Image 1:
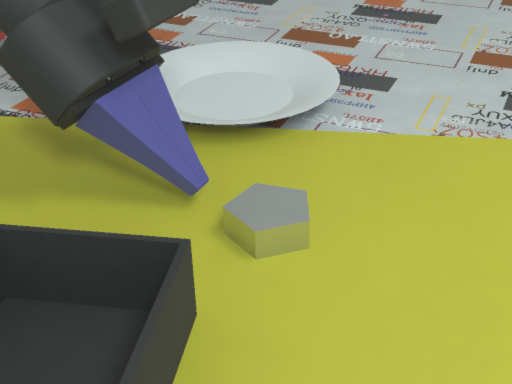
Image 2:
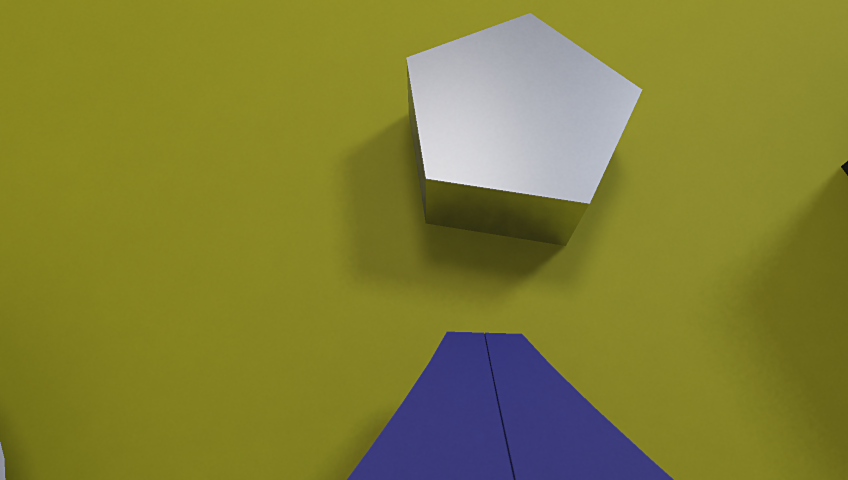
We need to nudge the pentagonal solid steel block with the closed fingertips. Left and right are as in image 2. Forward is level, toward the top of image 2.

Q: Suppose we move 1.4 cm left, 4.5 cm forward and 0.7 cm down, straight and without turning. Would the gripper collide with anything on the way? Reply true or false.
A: true

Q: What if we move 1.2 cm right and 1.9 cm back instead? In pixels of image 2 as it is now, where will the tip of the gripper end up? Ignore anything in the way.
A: (560, 463)

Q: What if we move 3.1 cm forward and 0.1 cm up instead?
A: (475, 204)

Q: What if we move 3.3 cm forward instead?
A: (474, 194)

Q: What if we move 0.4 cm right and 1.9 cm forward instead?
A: (498, 255)
